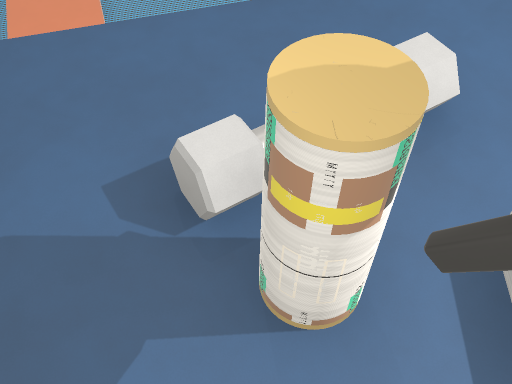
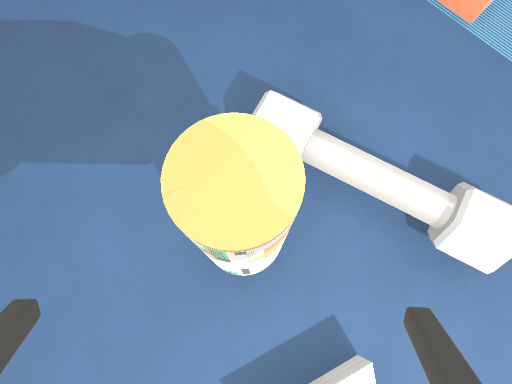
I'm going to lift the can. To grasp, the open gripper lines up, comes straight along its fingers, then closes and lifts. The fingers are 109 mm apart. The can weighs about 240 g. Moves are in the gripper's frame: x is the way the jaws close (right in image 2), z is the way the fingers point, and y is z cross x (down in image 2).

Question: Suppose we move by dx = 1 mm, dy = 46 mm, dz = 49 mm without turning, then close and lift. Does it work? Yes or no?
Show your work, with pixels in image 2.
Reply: Open fingertips: [118, 314] and [354, 319]
Their height above the table: 81 mm
Way in: clear.
Between the pads: nothing. They close 27 mm to the side of it.
Answer: No

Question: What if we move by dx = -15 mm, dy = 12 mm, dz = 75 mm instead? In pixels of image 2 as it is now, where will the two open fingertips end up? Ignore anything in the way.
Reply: [94, 221] and [318, 226]

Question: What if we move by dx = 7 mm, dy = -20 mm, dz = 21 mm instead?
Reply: [80, 214] and [414, 220]

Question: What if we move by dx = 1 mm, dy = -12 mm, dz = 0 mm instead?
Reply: [32, 275] and [416, 283]

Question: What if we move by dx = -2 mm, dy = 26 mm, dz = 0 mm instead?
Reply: [51, 370] and [386, 377]

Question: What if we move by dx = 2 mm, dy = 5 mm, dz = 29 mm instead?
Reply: [88, 265] and [382, 271]
